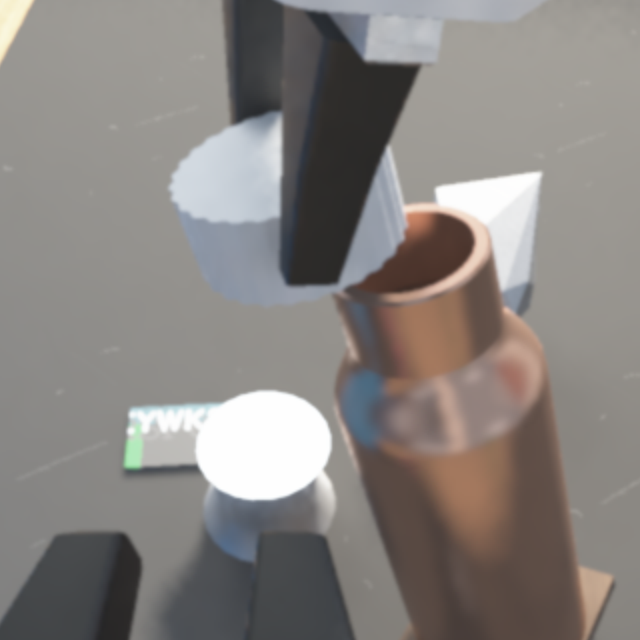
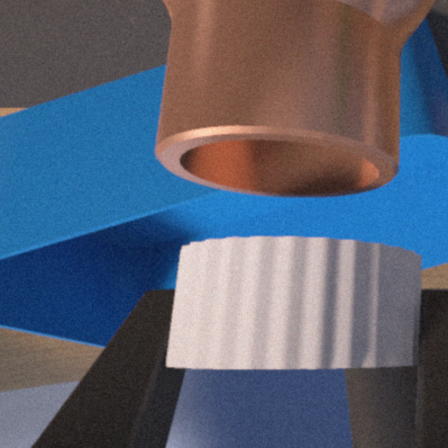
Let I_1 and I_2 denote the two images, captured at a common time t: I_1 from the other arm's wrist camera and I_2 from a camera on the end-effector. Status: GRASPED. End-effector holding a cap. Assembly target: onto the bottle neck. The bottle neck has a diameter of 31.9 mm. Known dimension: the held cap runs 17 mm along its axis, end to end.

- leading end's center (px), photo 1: (304, 240)
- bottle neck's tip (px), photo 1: (407, 250)
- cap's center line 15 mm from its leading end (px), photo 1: (280, 168)
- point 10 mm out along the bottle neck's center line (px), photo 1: (396, 206)
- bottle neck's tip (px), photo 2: (283, 171)
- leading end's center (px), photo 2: (307, 256)
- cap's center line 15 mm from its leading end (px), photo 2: (300, 353)
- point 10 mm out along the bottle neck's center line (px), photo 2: (278, 243)
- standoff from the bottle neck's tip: 9.3 mm
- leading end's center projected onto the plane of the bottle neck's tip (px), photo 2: (310, 201)
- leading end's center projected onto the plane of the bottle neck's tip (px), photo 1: (317, 281)

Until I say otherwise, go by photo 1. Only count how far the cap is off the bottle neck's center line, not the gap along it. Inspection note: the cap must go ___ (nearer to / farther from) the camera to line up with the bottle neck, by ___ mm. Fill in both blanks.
Farther from, 1.6 mm

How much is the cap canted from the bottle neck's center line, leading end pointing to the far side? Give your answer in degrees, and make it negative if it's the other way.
-1

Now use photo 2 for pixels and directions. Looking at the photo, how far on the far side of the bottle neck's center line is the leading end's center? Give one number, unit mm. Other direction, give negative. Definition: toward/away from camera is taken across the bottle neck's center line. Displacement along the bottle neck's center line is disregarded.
+17.2

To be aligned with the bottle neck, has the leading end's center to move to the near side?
yes

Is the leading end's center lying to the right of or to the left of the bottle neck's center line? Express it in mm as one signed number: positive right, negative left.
+4.2
